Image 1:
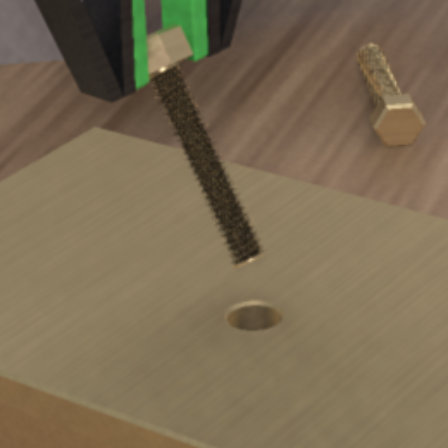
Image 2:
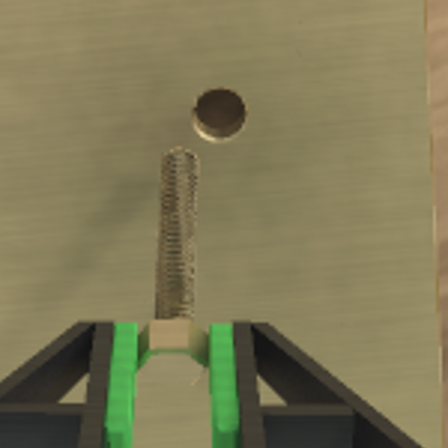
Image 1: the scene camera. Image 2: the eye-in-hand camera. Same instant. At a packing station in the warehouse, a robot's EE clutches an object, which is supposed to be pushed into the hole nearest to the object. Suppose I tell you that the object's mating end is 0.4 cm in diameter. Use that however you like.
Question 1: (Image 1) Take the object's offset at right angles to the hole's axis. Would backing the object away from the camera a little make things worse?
Yes
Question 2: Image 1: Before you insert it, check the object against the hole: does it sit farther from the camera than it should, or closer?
Farther
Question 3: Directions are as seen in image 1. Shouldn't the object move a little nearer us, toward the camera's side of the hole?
Yes
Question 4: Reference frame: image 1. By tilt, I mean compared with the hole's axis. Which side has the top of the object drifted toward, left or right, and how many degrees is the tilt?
Left, 22.6°
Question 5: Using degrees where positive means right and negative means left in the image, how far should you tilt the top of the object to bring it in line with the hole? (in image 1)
22.6°
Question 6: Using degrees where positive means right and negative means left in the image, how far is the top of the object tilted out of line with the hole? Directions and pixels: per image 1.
-22.6°
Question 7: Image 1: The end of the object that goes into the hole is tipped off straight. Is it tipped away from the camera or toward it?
toward
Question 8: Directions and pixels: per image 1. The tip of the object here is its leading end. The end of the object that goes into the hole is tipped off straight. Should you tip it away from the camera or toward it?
away
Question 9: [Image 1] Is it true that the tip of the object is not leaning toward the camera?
No
